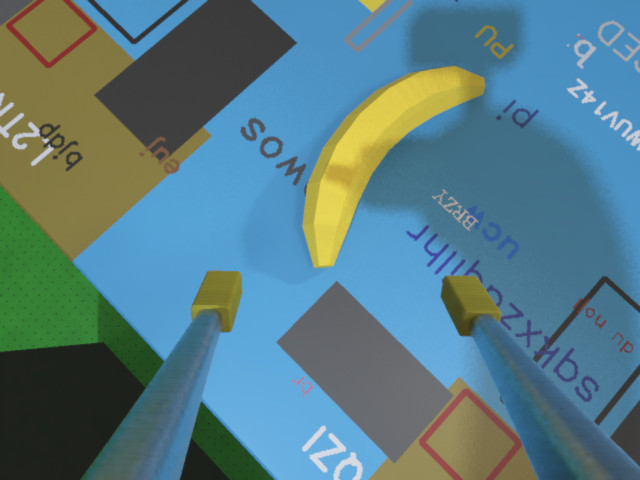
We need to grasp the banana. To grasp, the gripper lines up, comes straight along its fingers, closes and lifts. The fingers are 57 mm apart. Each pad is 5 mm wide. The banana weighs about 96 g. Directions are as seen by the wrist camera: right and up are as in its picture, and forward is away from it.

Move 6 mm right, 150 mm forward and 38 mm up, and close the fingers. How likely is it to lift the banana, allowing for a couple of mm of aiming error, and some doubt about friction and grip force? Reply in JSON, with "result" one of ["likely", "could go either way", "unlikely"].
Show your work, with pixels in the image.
Open fingertips: (294, 197) and (386, 199)
Their height above the table: 9 mm
Way in: clear.
The fingers overlap it by 21 mm from their tips.
Width at the pads: 33 mm
Once gripped, the pads press on it about 15° from head-on.
Weight: about 96 g
Center of mass: (377, 141)
The pads can hold that.
Answer: {"result": "likely"}

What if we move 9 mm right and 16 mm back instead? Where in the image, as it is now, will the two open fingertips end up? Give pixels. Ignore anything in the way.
(268, 287) and (495, 291)

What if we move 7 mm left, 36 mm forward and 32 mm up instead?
(240, 186) and (395, 189)
